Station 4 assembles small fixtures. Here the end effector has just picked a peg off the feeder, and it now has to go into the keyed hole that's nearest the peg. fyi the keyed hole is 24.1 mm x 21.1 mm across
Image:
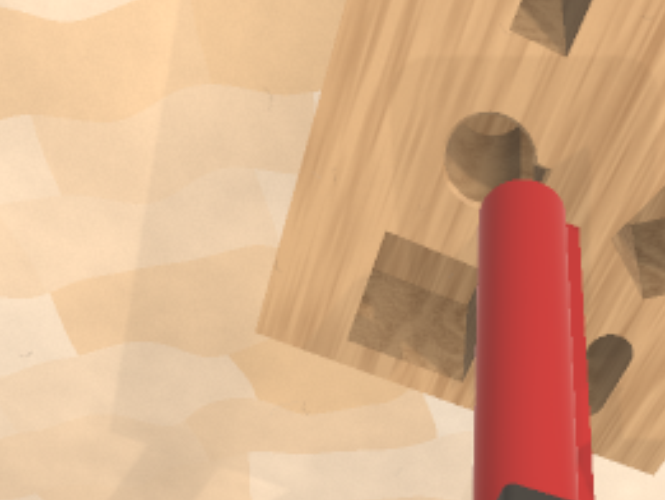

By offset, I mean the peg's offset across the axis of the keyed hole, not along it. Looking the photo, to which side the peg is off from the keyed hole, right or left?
Right

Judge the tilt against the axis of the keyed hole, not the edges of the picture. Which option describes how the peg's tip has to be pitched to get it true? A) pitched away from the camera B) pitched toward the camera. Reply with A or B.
A

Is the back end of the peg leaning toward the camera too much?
No

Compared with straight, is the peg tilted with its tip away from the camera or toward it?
It's tilted with its tip toward the camera.
